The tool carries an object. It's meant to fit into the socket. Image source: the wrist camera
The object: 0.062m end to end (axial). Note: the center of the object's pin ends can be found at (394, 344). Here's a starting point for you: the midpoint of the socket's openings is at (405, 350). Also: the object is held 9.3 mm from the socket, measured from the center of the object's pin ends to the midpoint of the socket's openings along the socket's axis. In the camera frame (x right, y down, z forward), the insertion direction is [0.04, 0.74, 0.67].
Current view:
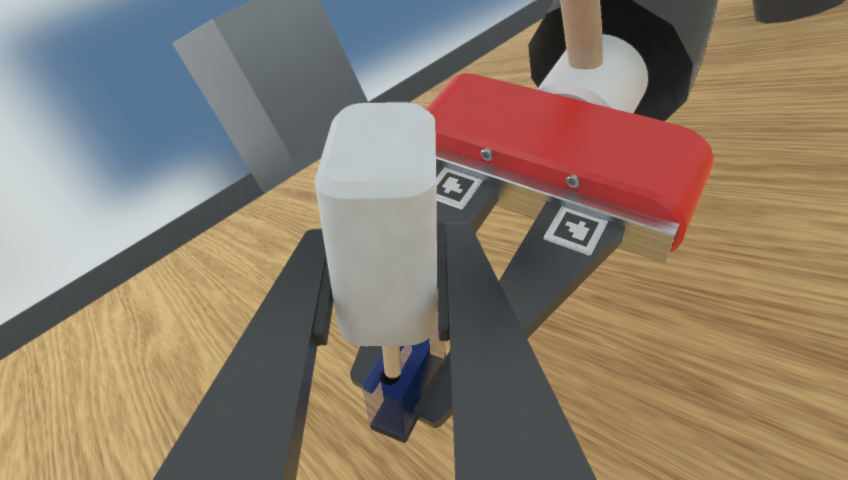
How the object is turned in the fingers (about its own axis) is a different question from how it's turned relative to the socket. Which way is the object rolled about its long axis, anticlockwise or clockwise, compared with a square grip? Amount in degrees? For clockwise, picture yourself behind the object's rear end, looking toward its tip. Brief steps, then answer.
Across its tip, its midline runs from (387, 344) to (402, 344)
Square in the fingers, that would run from (387, 344) to (402, 344)
So it's rolled about 0°
Final answer: 0°
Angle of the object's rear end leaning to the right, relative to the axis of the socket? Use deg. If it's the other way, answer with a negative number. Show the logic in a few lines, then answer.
Tip at (394, 344)
50 mm back along its center line: (383, 188)
If it were straight, that would be at (375, 199)
The difference has a component of 8.3 px to the right
At about 4.66 px/mm, that's 8.3 / 4.66 = 1.8 mm
Its rear end leans asin(1.8 / 50) = 2° that way, so its tip points to the left
Final answer: 2
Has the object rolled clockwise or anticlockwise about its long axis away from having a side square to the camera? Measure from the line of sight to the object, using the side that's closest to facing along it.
clockwise
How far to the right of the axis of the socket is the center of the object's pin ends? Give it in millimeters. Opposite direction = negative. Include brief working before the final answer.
Tip at (394, 344), socket at (405, 350)
Gap along the axis ≈ 9.3 mm
Pushed straight in, it lands at (397, 364)
Its miss has a component of 9.3 px to the left
Scale that way ≈ 3.52 px/mm
Offset = 9.3 / 3.52 = 2.6 mm
Final answer: -2.6
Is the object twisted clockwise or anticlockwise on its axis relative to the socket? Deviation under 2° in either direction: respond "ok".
anticlockwise
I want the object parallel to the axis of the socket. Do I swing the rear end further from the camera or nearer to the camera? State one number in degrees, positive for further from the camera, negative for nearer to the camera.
-4
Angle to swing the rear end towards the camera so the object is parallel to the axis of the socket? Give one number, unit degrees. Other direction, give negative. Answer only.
4
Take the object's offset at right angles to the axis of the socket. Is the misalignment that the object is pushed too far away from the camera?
No
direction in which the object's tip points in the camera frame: [0.02, 0.79, 0.61]
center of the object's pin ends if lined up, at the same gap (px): (402, 330)
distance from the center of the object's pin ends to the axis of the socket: 5.2 mm
